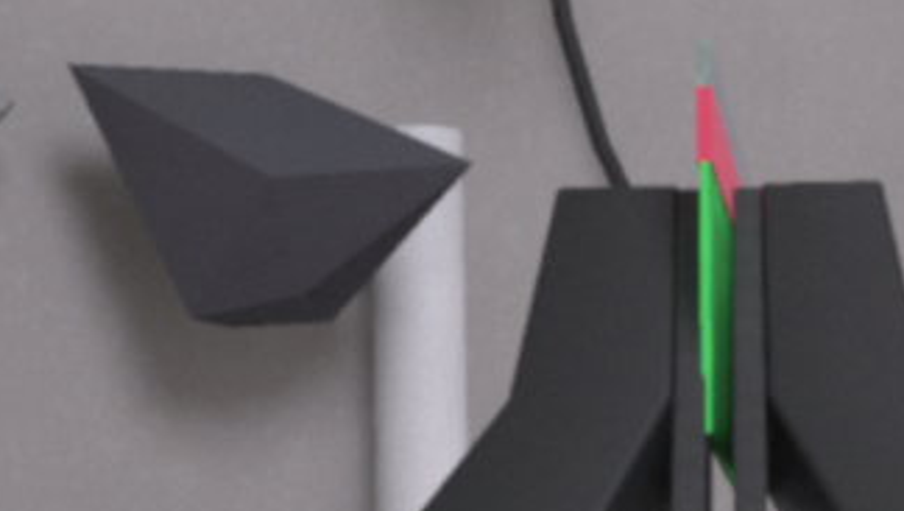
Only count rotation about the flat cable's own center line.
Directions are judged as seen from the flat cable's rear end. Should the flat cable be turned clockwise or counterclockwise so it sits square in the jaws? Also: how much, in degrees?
Clockwise, 6°
